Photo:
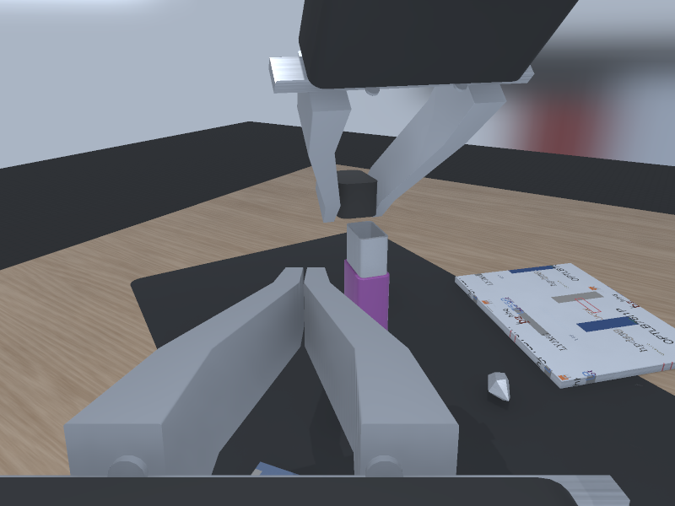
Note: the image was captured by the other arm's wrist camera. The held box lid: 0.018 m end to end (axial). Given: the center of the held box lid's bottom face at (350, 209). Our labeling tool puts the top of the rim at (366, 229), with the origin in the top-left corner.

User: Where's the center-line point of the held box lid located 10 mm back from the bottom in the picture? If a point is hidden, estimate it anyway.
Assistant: (350, 191)
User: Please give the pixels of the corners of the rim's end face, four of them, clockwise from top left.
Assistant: (345, 223), (371, 220), (389, 236), (361, 240)
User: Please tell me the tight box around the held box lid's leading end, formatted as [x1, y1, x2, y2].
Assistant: [323, 200, 378, 219]
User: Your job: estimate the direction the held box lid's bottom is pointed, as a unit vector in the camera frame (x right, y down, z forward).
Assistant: [-0.01, 0.93, 0.36]
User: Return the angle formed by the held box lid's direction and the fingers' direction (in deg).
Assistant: 46
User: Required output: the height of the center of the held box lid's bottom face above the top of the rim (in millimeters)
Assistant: 12
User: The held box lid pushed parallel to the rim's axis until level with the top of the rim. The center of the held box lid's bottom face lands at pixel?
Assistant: (350, 230)
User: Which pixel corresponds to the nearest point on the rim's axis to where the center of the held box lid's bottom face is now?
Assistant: (366, 209)
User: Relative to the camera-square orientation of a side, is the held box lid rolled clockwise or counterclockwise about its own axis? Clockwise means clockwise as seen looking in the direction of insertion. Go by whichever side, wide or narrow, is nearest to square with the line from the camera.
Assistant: counterclockwise
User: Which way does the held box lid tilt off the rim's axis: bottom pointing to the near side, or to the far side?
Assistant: near side
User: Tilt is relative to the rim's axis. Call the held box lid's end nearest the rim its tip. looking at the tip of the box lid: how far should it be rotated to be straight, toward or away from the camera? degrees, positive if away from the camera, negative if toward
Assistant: +2°
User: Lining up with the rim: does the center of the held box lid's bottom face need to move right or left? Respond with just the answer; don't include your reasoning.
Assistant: right
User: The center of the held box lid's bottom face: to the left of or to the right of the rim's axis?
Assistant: left
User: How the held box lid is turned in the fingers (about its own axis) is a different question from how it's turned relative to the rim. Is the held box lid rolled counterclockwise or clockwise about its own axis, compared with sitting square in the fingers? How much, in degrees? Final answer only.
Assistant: 0 degrees
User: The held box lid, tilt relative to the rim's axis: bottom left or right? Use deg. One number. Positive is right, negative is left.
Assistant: -1
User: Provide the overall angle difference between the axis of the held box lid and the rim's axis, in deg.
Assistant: 2
